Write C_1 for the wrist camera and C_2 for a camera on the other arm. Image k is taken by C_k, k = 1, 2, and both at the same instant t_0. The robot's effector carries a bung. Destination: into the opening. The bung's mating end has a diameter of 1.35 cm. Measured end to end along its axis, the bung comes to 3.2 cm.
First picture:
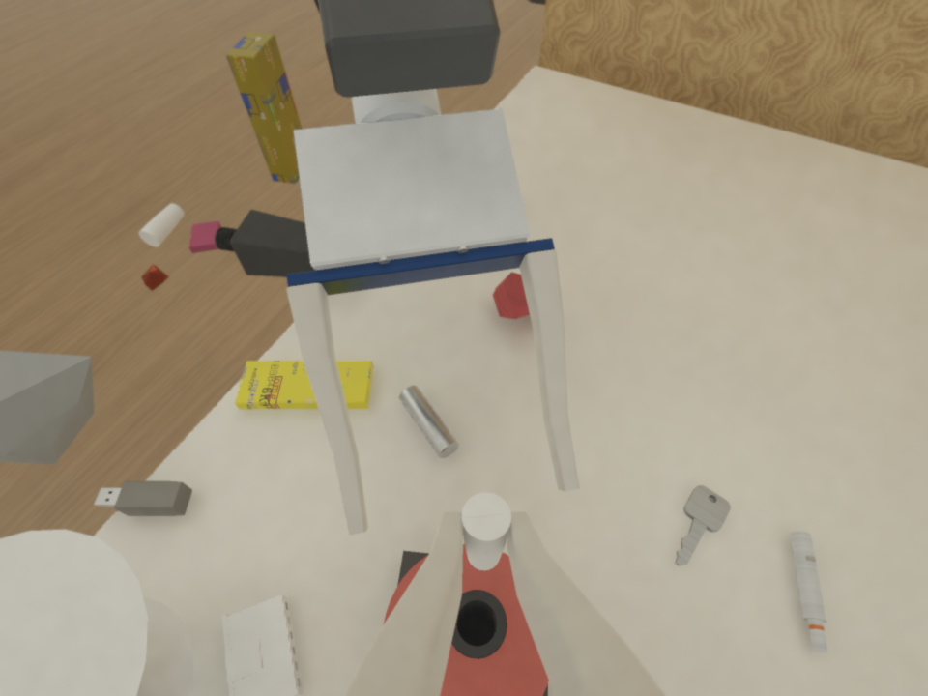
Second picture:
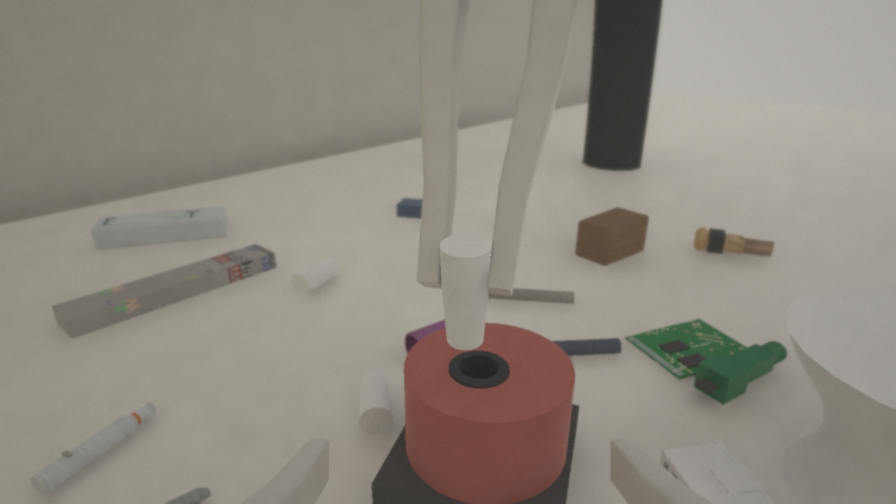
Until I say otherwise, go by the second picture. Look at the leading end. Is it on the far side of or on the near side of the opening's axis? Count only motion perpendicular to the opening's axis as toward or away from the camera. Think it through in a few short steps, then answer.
Leading end at [465, 338], opening at [479, 366]
Gap along the axis ≈ 22.2 mm
Pushed straight in, it lands at [463, 397]
Its miss has a component of 31.8 px to the near side
Scale that way ≈ 1.79 px/mm
Offset = 31.8 / 1.79 = 17.8 mm
=> near side
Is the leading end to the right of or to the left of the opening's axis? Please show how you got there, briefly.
Leading end at [465, 338], opening at [479, 366]
Gap along the axis ≈ 22.2 mm
Pushed straight in, it lands at [463, 397]
Its miss has a component of 14.3 px left
Scale that way ≈ 2.97 px/mm
Offset = 14.3 / 2.97 = 4.8 mm
=> left
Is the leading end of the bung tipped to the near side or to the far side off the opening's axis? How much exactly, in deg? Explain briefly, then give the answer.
Leading end at [465, 338]
30 mm back along its center line: [465, 252]
If it were straight, that would be at [467, 248]
The difference has a component of 3.9 px to the near side
At about 1.36 px/mm, that's 3.9 / 1.36 = 2.9 mm
Its upper end leans asin(2.9 / 30) = 6° that way, so its leading end points to the far side
=> far side, 6°
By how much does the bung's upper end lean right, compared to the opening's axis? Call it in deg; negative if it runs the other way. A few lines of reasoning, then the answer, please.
Leading end at [465, 338]
30 mm back along its center line: [465, 252]
If it were straight, that would be at [467, 248]
The difference has a component of 1.6 px left
At about 3.55 px/mm, that's 1.6 / 3.55 = 0.5 mm
Its upper end leans asin(0.5 / 30) = 1° that way, so its leading end points right
=> -1
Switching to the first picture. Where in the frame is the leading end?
[483, 553]
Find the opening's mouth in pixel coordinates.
[476, 622]
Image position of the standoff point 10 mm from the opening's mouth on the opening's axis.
[477, 619]
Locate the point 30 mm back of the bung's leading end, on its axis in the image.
[486, 519]
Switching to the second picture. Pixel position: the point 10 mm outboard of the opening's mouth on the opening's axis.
[479, 342]
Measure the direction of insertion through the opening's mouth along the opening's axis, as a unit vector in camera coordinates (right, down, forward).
[-0.01, 0.92, 0.40]
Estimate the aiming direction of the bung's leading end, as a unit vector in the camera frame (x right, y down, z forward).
[0.01, 0.88, 0.48]
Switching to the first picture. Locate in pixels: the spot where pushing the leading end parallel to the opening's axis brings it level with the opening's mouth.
[482, 567]
